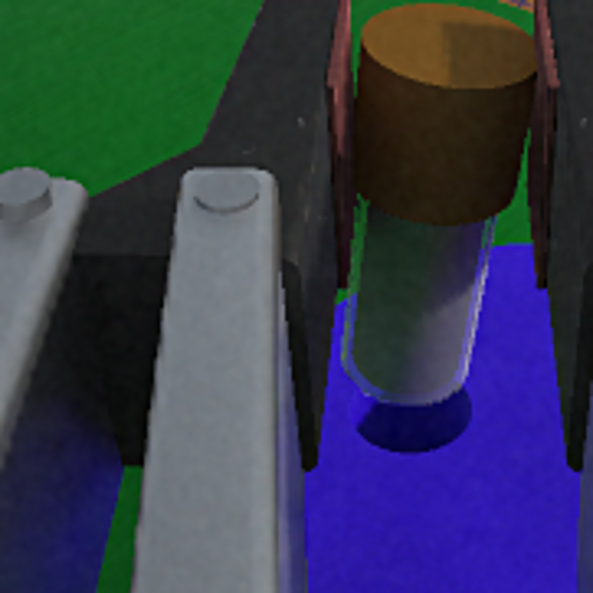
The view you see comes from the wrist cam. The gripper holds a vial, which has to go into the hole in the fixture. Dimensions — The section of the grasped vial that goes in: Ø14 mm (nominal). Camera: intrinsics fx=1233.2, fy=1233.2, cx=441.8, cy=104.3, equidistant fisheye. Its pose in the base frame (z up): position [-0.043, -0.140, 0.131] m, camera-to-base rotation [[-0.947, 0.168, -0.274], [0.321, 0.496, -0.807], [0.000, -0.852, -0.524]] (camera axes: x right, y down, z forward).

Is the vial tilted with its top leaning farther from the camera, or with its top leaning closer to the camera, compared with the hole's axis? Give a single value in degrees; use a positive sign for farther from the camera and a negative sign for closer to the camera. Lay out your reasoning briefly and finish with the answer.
If it were straight, the vial would be seen about 46° from end-on
It's seen about 48° from end-on
Its top leans 48 - 46 = 2° farther from the camera, so its lower end points closer to the camera
So: 2
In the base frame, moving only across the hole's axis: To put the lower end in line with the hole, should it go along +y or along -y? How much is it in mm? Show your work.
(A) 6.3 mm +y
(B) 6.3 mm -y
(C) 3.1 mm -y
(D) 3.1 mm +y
Move right ≈ 0.7 mm, along [-0.96, 0.28, 0.00]
Move farther from the camera ≈ 6.8 mm, along [-0.28, -0.96, 0.00]
y: 0.7 × 0.28 + 6.8 × -0.96 = -6.3 mm
So: B
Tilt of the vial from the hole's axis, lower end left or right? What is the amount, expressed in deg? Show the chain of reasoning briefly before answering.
Lower end at (403, 367)
30 mm back along its center line: (437, 137)
If it were straight, that would be at (397, 140)
The difference has a component of 40.1 px right
At about 10.38 px/mm, that's 40.1 / 10.38 = 3.9 mm
Its top leans asin(3.9 / 30) = 7° that way, so its lower end points left
So: 7 deg left
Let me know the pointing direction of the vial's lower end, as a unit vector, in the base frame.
[0.13, -0.01, -0.99]
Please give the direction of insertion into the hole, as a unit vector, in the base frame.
[0.00, 0.00, -1.00]
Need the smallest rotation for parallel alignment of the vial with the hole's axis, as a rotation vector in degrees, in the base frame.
[1, 8, 0]
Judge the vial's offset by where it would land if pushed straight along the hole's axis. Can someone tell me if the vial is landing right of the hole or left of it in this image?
It's landing left of it.
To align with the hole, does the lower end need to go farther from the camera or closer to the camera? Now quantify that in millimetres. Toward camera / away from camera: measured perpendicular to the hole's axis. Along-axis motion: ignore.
6.8 mm farther
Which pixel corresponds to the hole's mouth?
(410, 408)
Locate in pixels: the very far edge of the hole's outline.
(409, 366)
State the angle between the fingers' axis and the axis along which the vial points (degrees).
92
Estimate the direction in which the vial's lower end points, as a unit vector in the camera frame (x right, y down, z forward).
[-0.13, 0.86, 0.49]
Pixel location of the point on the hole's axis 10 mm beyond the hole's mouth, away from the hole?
(409, 348)
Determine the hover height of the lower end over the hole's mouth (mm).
13.5
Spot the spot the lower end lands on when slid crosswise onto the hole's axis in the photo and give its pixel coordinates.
(408, 326)
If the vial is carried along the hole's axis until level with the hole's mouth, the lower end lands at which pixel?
(406, 449)
